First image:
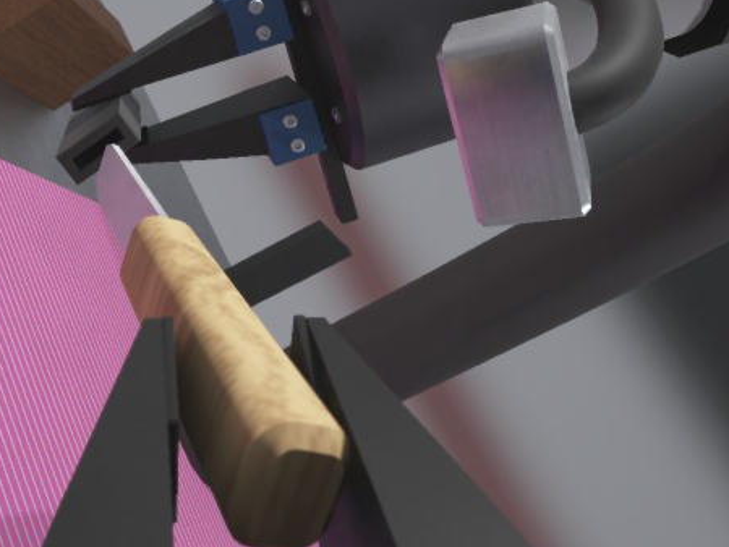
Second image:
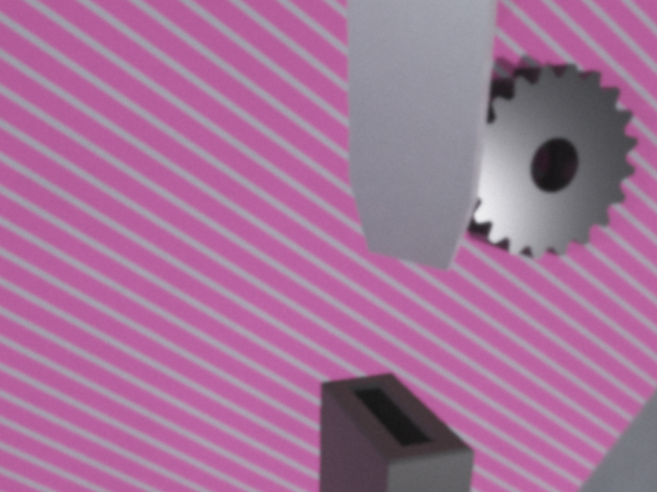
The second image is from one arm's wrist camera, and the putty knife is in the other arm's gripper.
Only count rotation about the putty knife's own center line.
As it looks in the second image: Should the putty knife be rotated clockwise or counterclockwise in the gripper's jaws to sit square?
counterclockwise
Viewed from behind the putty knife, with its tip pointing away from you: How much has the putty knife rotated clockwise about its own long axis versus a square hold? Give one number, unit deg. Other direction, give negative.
17
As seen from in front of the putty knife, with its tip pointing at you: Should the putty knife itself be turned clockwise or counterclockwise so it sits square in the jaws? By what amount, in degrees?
17 degrees clockwise
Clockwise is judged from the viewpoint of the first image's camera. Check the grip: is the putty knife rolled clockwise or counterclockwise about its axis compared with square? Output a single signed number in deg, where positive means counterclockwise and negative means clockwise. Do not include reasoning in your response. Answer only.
-17
